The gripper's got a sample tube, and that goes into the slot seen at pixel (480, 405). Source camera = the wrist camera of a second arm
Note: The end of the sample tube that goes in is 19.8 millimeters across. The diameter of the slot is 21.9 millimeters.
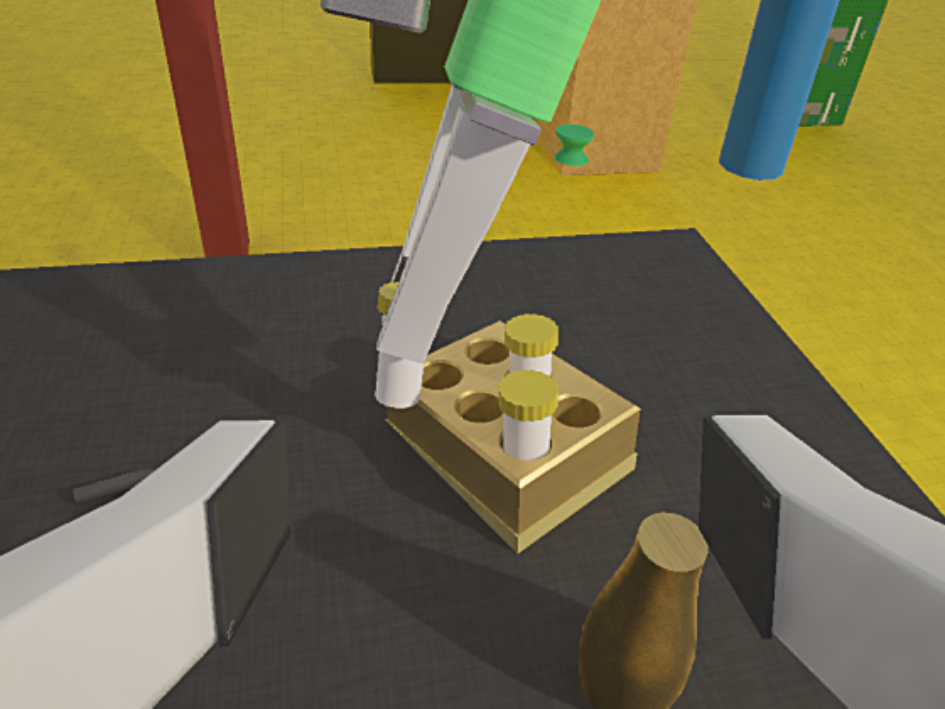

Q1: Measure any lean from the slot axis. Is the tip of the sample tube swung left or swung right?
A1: It's swung left.

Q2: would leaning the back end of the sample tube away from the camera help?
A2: no

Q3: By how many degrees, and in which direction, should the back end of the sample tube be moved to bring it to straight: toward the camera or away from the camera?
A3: 8.9°, toward the camera

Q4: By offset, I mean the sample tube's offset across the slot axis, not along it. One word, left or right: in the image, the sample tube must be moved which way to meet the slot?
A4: right

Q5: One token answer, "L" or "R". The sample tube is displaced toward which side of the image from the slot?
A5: L

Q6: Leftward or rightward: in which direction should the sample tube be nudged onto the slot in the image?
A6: Rightward
